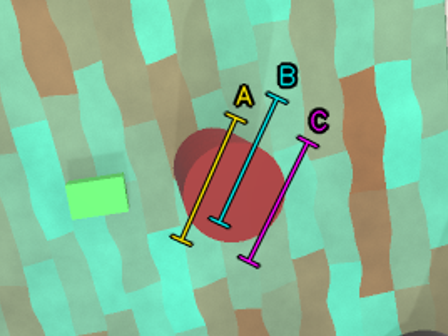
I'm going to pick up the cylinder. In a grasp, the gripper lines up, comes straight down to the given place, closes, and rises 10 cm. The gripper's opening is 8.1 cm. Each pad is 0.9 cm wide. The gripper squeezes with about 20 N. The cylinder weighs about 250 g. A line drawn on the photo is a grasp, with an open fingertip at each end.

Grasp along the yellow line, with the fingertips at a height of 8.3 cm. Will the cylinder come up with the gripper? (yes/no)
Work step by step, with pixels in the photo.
Open fingertips: (181, 240) and (235, 117)
Way in: clear.
The fingers overlap it by 1.7 cm from their tips.
Width at the pads: 5.5 cm
Once gripped, the pads press on it about 10° from head-on.
Weight: about 250 g
Center of mass: (221, 178), 1.4 cm horizontally from the middle of where it's gripped
The pads can hold that.
Answer: yes
